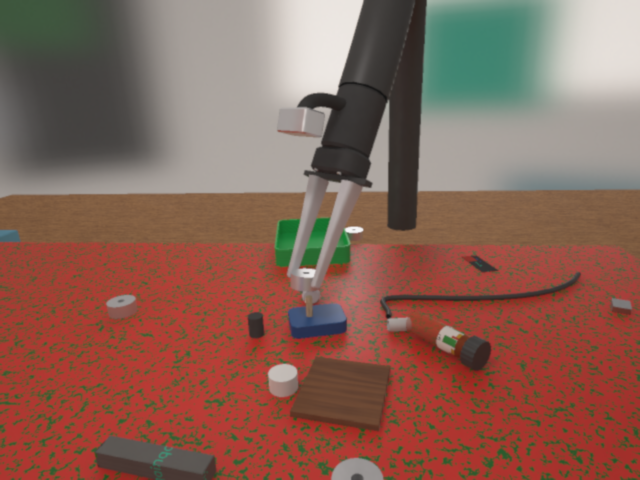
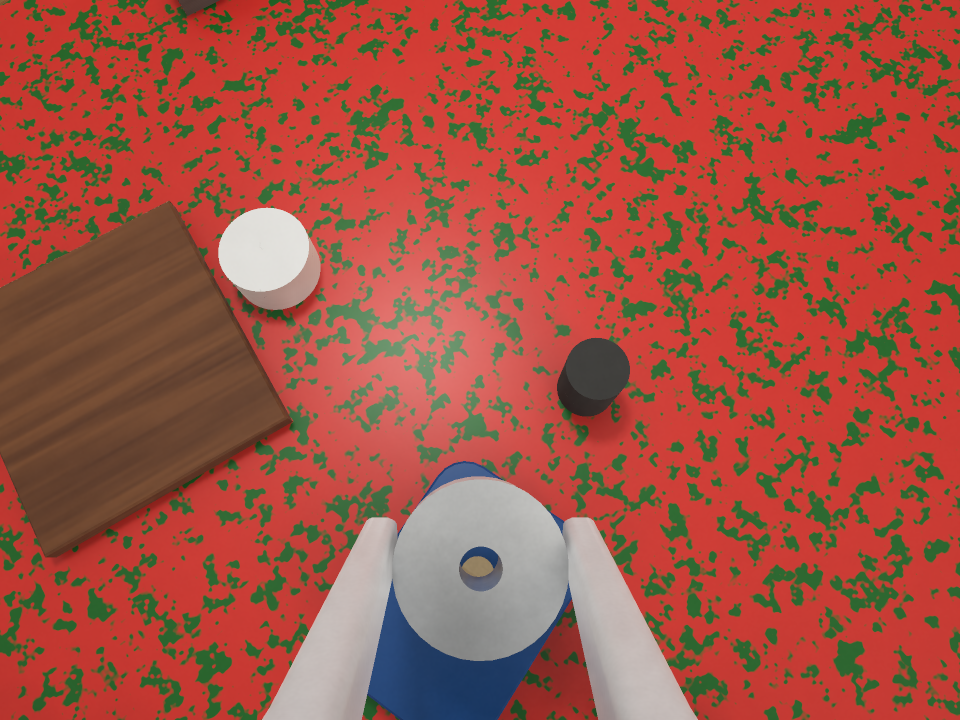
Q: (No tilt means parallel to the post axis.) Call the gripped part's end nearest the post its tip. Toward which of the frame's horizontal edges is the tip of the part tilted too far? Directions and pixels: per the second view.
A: Toward the top edge

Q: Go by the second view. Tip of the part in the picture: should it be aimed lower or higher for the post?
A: lower

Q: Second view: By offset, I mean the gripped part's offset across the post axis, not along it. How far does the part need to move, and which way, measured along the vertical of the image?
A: 4 mm toward the bottom

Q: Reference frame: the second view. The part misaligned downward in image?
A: No

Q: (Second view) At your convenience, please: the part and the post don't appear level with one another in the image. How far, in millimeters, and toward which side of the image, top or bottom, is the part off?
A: Toward the top, 4 mm

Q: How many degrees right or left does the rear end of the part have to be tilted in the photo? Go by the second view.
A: 2° left.

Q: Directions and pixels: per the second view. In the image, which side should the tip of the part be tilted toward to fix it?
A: Right
